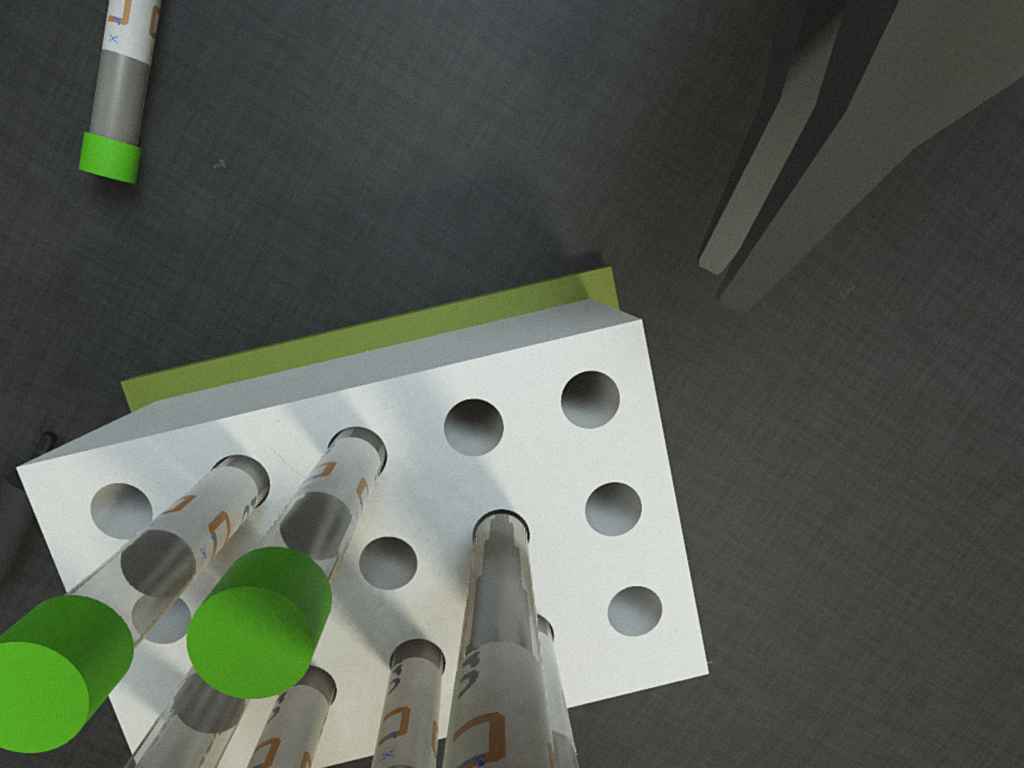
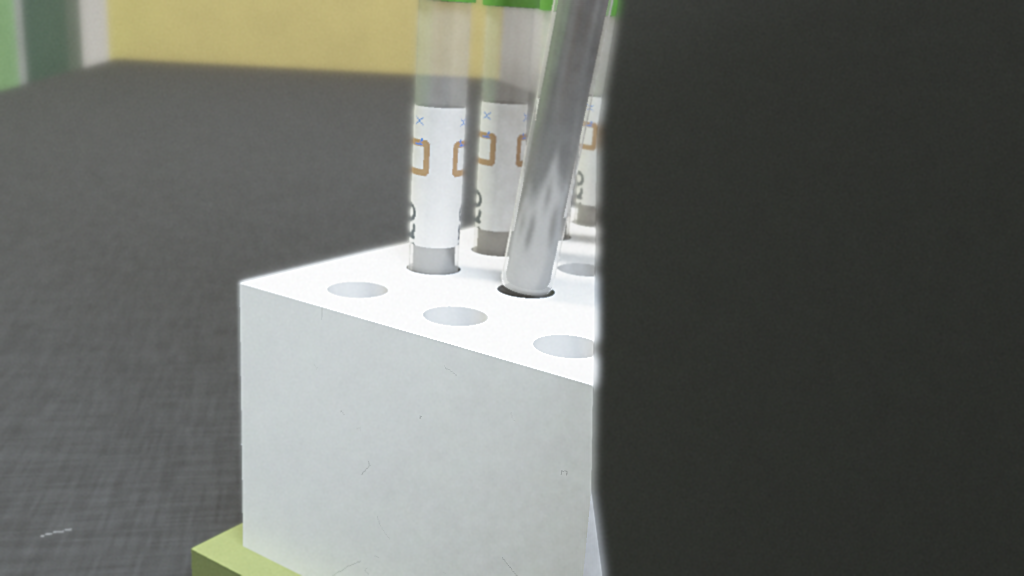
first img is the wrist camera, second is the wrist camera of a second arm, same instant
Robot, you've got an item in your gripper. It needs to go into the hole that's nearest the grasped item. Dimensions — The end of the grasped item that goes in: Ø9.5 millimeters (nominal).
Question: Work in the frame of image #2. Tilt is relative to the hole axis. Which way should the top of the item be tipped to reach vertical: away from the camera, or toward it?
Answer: away
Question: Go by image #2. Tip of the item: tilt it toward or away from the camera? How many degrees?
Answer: Toward, 3°
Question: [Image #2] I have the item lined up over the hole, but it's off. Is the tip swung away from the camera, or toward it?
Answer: Away from the camera.
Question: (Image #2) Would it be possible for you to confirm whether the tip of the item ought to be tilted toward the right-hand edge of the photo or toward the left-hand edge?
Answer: It ought to be tilted toward the right-hand edge.
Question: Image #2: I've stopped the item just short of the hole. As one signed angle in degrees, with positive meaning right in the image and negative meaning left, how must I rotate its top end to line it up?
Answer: -7°
